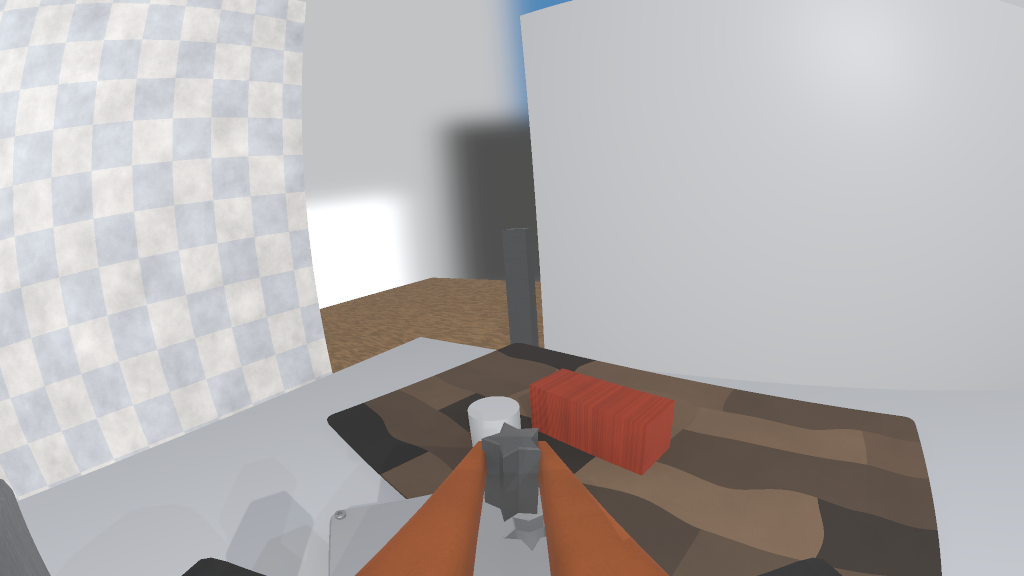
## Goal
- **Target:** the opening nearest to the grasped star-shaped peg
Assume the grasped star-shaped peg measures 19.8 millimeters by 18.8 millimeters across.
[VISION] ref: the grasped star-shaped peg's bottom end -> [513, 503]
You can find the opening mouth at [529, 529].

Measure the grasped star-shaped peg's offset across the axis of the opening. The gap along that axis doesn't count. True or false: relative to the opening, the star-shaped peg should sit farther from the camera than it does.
True
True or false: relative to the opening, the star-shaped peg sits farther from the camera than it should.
False
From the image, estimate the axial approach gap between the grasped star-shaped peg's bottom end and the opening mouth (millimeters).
17.5
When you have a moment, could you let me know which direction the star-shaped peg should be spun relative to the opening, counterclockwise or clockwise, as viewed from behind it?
Counterclockwise
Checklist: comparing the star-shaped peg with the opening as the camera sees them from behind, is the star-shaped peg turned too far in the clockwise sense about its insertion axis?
Yes
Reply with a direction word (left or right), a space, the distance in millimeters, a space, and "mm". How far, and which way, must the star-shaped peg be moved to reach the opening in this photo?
right 5.4 mm
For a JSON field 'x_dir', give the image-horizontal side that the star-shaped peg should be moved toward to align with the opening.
right
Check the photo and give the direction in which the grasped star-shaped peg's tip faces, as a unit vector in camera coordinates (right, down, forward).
[0.00, 0.97, 0.26]
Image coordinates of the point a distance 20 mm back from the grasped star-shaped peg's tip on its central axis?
[513, 464]
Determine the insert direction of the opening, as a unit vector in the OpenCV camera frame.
[0.07, 0.98, 0.20]
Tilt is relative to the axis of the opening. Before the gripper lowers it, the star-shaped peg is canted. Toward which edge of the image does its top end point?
Right
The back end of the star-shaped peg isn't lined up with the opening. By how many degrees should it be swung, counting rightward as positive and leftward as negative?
-4°
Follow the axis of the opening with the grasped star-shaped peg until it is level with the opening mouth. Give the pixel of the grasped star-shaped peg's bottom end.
[516, 534]
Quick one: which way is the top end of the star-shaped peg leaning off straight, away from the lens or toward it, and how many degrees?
Toward the lens, 4°
